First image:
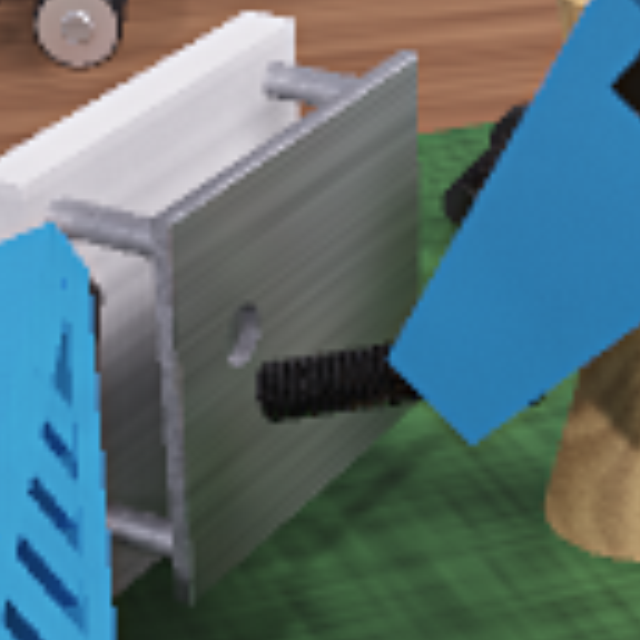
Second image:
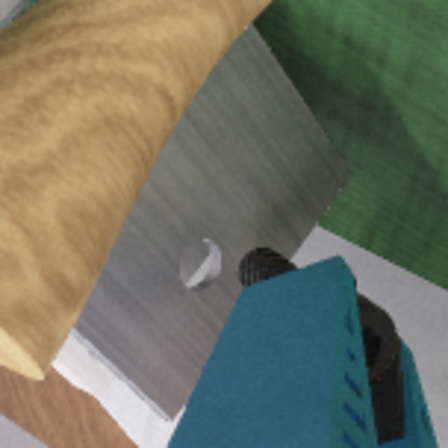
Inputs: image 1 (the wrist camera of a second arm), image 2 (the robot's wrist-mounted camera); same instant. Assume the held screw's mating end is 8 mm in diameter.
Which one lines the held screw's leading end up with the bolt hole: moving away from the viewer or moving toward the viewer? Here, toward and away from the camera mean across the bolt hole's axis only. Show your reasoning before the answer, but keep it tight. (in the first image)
The first image: leading end at (268, 392), bolt hole at (242, 334)
The second image: leading end at (260, 270), bolt hole at (200, 264)
Let g be the gap along the axis, d the offset away from the first image's camera, and s the offset downward in the first image
s ≈ 6.3 mm
In the first image it looks 5.0 mm out along the axis: 0.87 g + 0.49 d - 0.01 s = 5.0
In the second image it looks -1.9 mm across the axis (down is positive): -0.84 d - 0.54 s = -1.9
Solving: g = 6.8 mm, d = -1.8 mm
Answer: Away
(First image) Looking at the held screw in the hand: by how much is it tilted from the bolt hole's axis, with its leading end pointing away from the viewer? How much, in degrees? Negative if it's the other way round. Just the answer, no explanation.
-1
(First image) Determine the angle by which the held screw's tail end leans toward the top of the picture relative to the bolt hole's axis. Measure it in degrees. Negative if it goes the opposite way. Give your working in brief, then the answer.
Leading end at (268, 392)
10 mm back along its center line: (340, 382)
If it were straight, that would be at (337, 410)
The difference has a component of 27.7 px toward the top of the picture
At about 8.02 px/mm, that's 27.7 / 8.02 = 3.5 mm
Its tail end leans asin(3.5 / 10) = 20° that way, so its leading end points toward the bottom of the picture
Answer: 20
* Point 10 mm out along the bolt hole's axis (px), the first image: (309, 350)
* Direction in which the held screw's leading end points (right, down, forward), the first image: [-0.91, 0.09, 0.41]
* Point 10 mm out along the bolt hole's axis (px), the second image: (241, 277)
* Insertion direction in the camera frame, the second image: [-0.73, -0.22, 0.65]
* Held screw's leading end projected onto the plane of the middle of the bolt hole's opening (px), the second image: (232, 262)
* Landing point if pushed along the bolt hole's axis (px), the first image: (223, 380)
